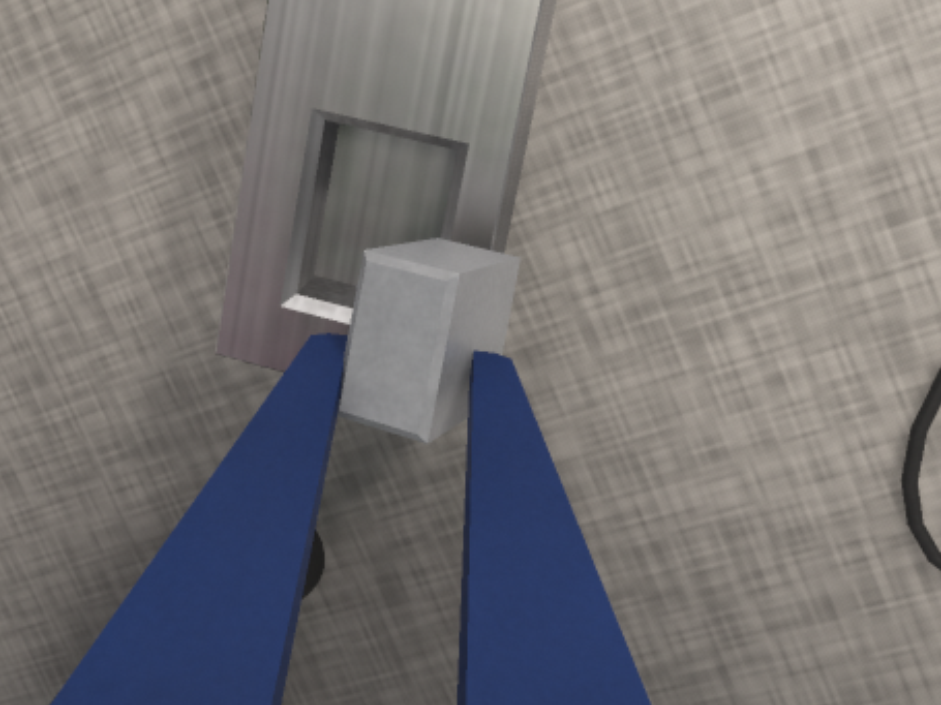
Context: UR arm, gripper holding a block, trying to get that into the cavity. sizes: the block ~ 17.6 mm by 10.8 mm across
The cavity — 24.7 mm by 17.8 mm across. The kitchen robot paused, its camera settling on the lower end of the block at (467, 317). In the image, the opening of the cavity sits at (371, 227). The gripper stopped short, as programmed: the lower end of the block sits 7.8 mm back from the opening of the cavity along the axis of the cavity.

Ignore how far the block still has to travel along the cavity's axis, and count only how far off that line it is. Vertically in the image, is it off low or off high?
Low
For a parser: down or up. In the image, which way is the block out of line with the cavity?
down
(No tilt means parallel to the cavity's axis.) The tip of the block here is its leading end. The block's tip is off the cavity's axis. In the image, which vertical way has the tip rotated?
Down
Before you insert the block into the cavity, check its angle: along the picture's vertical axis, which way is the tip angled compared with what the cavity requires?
Down
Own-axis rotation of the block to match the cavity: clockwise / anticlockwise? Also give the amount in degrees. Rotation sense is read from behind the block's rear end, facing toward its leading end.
Clockwise, 3 deg
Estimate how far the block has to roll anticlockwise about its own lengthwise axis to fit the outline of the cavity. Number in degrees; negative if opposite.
-3
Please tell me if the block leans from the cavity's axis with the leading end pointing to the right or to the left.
Right
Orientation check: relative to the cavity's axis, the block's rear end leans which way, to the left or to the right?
Left
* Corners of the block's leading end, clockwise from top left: (445, 246), (514, 262), (490, 390), (422, 371)
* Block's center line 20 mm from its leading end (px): (408, 340)
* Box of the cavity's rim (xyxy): [292, 122, 454, 331]
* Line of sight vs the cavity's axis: 22 deg
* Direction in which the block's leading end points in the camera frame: [0.35, 0.05, 0.93]
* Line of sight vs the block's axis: 20 deg
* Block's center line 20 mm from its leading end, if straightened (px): (435, 386)
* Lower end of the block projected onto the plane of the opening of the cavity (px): (478, 295)
